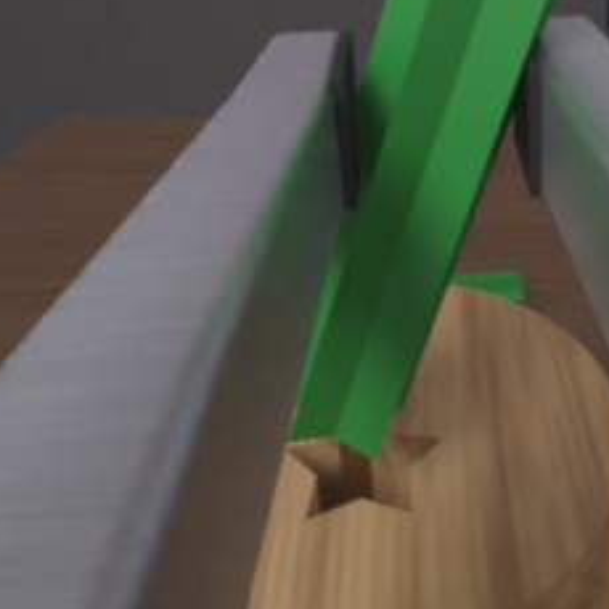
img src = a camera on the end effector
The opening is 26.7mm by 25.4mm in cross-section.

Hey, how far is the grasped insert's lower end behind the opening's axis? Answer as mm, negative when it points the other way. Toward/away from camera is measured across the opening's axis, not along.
-3
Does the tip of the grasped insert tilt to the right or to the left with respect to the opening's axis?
Left
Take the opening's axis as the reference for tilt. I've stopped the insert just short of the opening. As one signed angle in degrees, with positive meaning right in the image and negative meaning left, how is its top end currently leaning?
19°
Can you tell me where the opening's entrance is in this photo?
(362, 462)
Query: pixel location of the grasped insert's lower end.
(335, 412)
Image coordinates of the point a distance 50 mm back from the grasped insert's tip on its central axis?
(432, 126)
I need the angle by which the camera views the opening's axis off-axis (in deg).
47°
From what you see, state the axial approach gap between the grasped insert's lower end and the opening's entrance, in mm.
13 mm
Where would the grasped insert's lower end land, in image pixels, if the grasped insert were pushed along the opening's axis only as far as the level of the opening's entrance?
(341, 478)
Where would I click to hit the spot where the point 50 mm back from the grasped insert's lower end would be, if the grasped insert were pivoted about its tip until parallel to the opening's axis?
(307, 110)
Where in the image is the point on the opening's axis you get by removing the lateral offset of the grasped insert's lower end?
(357, 397)
